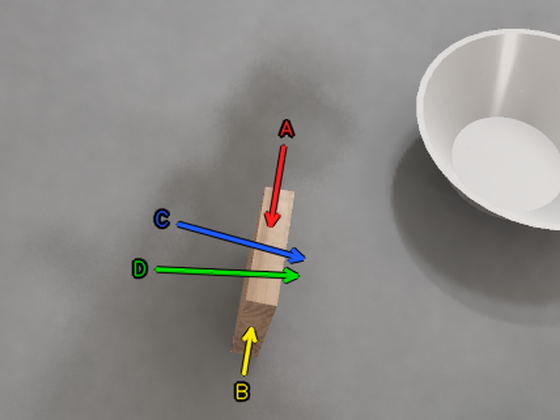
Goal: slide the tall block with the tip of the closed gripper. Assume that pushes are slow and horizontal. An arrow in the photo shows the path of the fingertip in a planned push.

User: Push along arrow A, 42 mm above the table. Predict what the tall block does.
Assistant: It slides along with almost no turn.
